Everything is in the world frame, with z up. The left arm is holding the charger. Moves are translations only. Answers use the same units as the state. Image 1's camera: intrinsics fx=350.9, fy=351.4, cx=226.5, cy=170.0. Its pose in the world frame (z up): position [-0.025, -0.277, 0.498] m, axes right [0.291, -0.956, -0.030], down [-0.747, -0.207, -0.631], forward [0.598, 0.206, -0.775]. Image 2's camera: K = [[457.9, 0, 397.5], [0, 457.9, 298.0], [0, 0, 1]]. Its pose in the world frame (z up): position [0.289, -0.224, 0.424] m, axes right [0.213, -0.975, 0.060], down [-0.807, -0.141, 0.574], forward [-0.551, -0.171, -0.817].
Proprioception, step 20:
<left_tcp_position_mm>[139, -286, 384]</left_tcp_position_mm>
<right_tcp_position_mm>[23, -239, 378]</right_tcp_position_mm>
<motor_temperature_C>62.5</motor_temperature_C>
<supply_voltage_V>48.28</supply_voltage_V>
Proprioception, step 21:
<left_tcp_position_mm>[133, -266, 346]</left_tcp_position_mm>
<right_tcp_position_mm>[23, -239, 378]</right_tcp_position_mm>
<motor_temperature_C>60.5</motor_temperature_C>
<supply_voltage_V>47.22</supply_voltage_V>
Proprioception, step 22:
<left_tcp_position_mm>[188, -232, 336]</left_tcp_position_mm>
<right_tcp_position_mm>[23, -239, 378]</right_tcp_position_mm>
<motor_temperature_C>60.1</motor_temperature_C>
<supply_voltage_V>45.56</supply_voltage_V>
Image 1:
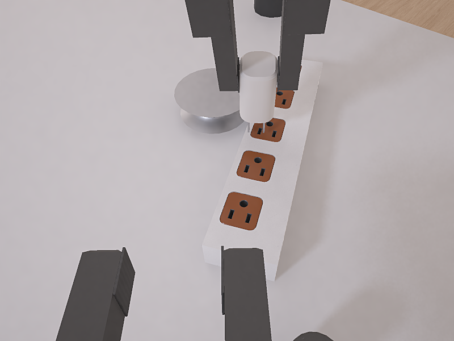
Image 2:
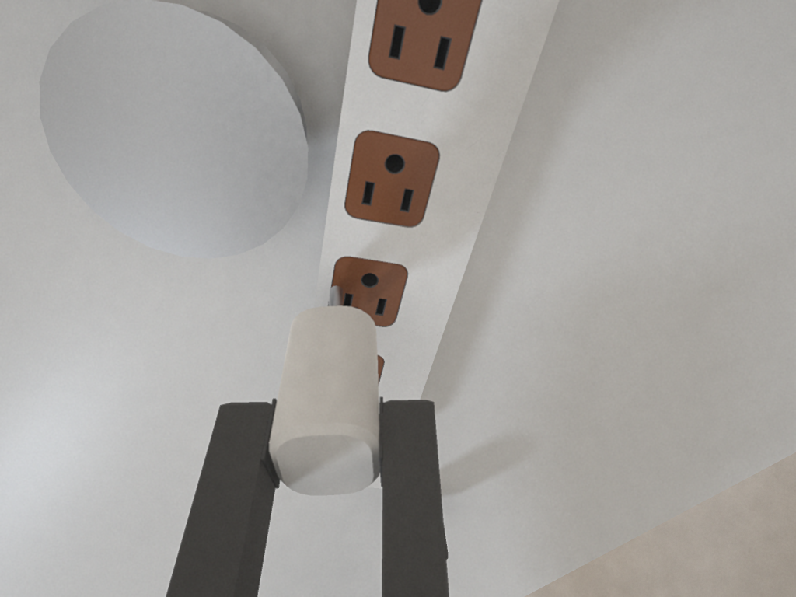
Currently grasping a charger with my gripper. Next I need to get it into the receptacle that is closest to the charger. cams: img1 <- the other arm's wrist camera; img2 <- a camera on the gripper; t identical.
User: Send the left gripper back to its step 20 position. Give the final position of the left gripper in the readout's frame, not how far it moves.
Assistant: [139, -286, 384]
